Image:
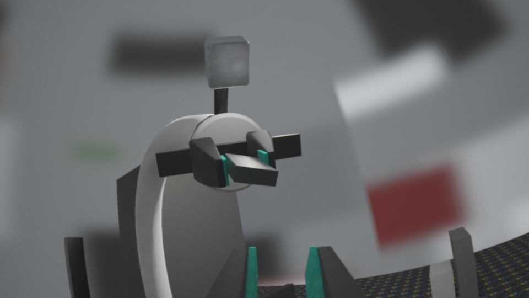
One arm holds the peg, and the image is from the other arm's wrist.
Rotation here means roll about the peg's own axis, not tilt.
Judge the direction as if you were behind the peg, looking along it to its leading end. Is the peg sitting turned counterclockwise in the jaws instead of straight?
yes
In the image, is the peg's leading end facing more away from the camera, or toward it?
toward
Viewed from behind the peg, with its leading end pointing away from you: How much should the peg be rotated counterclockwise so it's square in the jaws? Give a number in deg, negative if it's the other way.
-16
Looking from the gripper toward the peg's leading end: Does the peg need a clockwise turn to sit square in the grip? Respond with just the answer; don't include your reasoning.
yes
